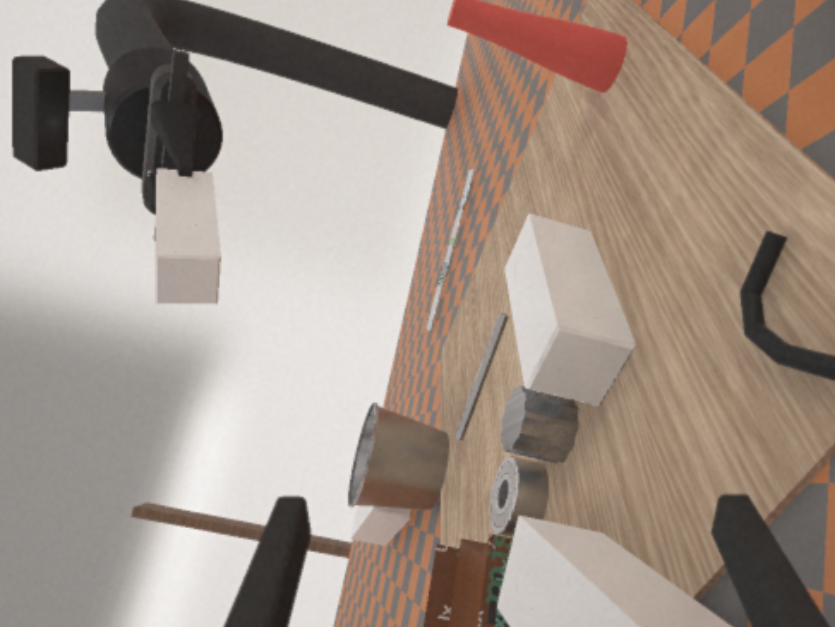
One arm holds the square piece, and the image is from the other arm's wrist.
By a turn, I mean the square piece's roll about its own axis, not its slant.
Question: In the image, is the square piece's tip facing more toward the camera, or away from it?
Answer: Toward
